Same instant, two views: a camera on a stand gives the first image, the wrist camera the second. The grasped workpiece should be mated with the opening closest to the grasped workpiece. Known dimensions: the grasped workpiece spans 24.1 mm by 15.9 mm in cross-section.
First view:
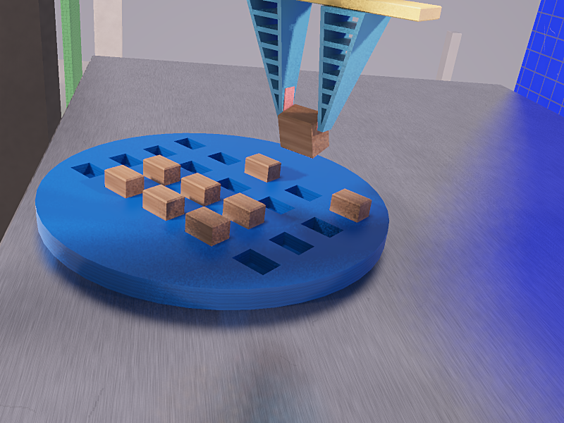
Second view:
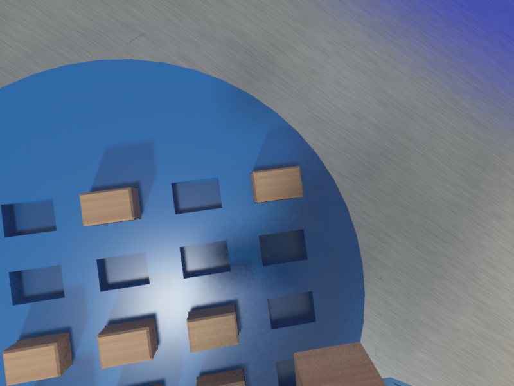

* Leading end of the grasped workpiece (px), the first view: [304, 147]
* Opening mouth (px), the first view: [291, 243]
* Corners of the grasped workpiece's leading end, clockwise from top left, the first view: [283, 147], [297, 137], [326, 147], [312, 158]
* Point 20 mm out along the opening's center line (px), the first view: [295, 215]
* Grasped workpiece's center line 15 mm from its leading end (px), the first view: [303, 125]
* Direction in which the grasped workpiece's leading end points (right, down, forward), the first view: [0.08, 0.79, 0.61]
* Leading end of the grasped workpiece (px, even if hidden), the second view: [327, 364]
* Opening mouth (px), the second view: [291, 310]
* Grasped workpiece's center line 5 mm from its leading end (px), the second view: [331, 374]
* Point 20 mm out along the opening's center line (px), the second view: [299, 322]
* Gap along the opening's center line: 65.4 mm
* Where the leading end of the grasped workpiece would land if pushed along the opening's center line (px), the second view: [291, 310]
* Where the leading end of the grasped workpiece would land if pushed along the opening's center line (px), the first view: [291, 243]
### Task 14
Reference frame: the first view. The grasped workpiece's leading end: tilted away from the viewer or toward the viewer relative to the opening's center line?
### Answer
Away
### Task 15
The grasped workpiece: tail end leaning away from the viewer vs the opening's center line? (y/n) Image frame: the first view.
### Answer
No
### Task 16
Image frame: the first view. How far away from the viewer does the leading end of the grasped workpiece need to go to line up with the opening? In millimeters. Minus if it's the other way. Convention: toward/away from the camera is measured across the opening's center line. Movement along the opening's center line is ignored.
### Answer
0.0
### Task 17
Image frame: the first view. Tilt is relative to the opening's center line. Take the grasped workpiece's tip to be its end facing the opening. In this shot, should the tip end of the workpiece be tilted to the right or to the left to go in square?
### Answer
It should be tilted to the left.
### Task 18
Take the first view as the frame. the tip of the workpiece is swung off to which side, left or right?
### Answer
right
